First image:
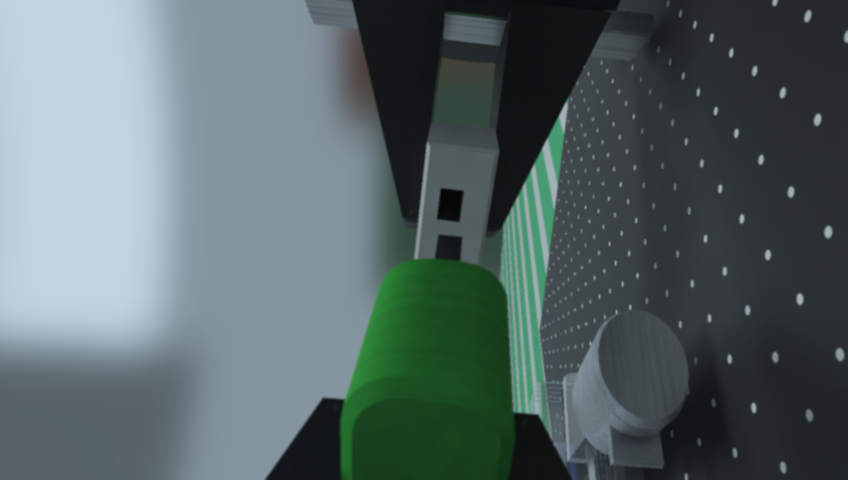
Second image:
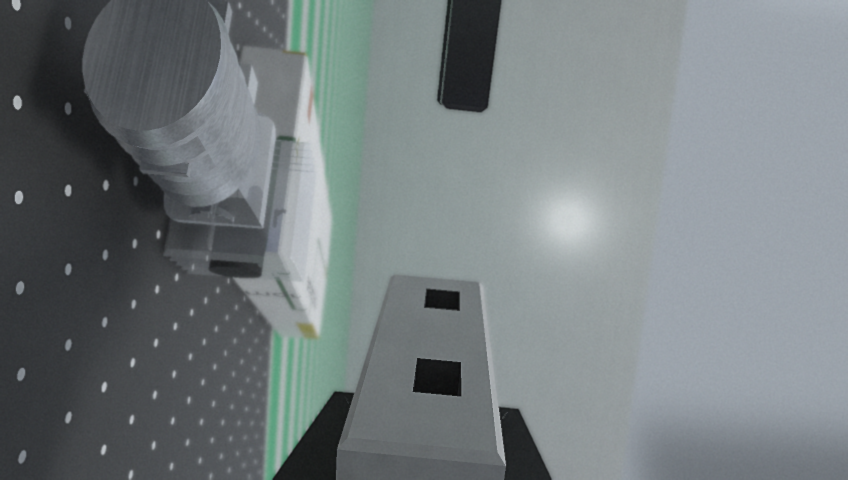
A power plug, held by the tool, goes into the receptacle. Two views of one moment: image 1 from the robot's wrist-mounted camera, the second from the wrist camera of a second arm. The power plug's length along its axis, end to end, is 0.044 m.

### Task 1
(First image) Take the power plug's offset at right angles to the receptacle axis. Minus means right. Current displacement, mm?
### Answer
-0.8 mm
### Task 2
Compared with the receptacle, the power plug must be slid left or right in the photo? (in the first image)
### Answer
Left
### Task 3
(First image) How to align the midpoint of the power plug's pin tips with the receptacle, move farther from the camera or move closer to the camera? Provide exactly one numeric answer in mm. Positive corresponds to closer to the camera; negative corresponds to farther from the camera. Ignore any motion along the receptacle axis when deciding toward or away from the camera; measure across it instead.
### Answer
-2.9
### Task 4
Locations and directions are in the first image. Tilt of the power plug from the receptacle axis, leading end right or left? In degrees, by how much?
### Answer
2° right
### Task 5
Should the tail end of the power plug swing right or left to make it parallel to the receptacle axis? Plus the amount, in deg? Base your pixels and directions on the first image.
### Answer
2° right
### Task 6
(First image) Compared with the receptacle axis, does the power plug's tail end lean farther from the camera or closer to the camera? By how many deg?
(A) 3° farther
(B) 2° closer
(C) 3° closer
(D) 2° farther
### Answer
A
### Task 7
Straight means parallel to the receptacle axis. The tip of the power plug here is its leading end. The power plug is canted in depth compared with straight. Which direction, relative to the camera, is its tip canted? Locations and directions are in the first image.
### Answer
Toward the camera
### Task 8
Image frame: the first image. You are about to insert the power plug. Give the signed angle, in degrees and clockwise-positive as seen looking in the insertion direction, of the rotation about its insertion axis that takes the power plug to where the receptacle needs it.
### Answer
+3°
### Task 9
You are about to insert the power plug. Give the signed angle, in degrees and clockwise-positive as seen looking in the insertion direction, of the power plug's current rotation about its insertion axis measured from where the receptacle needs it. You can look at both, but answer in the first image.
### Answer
-3°
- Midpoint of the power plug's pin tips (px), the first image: [444, 304]
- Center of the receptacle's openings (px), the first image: [444, 250]
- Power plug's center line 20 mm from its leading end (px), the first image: [435, 380]
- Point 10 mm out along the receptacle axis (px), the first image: [442, 271]
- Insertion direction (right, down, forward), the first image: [0.06, -0.41, 0.91]
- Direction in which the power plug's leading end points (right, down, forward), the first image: [0.10, -0.46, 0.88]
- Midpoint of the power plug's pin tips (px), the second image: [456, 108]
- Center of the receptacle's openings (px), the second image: [440, 332]
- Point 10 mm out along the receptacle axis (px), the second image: [447, 257]
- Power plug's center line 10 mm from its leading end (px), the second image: [467, 10]
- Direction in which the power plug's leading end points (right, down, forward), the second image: [-0.11, 0.97, 0.24]
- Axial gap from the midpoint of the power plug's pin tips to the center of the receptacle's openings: 28.1 mm
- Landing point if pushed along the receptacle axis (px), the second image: [434, 342]
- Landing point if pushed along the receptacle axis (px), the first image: [448, 239]
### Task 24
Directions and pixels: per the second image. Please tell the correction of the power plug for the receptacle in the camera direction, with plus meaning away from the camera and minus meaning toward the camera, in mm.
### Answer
+3.0 mm
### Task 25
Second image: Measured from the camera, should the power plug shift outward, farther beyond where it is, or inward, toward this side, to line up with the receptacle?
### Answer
Outward
